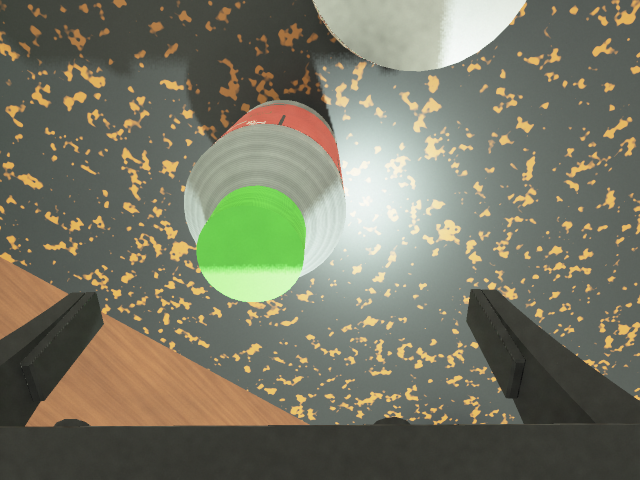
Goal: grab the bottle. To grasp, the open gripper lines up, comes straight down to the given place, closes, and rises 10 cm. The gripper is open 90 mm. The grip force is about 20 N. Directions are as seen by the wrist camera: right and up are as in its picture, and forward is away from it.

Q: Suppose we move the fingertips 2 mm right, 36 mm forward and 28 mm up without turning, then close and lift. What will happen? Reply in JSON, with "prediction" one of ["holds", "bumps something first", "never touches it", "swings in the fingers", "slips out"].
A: {"prediction": "holds"}
